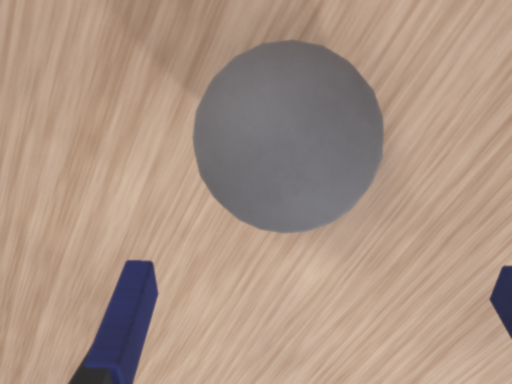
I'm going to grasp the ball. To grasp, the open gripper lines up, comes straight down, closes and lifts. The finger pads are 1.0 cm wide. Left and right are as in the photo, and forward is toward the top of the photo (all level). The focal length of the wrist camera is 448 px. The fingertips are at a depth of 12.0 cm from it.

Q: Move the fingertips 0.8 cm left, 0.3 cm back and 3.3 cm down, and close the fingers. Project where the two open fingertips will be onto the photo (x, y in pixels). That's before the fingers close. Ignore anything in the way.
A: [154, 214] and [424, 218]

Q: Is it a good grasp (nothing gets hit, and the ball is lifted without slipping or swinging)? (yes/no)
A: no
